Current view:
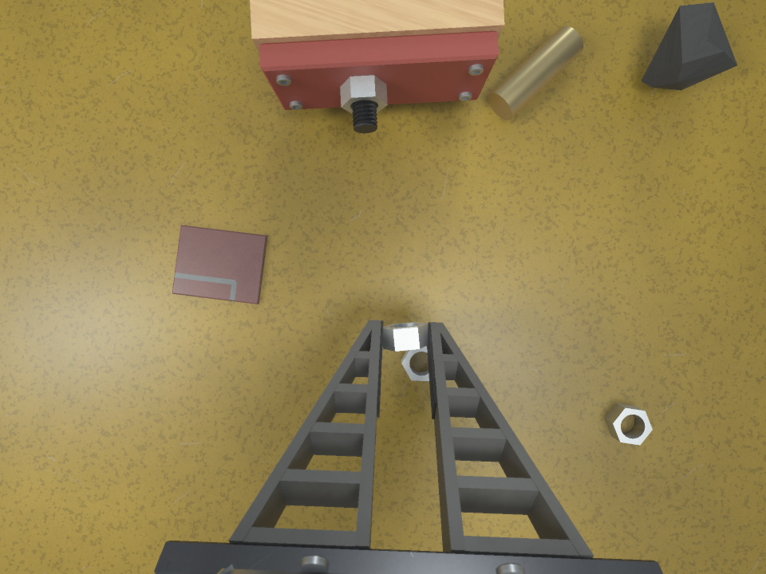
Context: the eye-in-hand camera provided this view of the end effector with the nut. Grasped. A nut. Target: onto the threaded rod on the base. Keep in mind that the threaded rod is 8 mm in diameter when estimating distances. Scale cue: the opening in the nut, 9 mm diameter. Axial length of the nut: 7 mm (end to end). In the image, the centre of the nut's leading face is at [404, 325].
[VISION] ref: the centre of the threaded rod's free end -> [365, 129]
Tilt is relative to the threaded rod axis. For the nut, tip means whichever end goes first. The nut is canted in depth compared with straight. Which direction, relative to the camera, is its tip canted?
Toward the camera

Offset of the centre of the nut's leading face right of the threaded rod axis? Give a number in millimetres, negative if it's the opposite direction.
9.1

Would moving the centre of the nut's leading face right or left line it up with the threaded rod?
left

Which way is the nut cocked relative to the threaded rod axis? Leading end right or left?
left

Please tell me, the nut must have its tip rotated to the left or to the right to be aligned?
To the right.

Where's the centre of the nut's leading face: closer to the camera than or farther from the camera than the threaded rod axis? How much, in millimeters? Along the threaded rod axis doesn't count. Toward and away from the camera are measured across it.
closer, 0.9 mm
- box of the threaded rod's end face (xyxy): [353, 124, 377, 133]
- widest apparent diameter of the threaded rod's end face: 24 px
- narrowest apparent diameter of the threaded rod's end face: 9 px
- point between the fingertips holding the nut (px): [405, 329]
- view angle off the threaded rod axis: 69.5 degrees
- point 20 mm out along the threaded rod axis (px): [368, 191]
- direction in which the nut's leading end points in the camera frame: [-0.10, -0.99, -0.03]
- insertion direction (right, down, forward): [-0.05, -1.00, 0.01]
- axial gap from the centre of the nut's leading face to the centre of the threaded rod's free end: 62.7 mm
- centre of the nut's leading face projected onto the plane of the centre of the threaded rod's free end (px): [394, 126]
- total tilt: 3.5 degrees
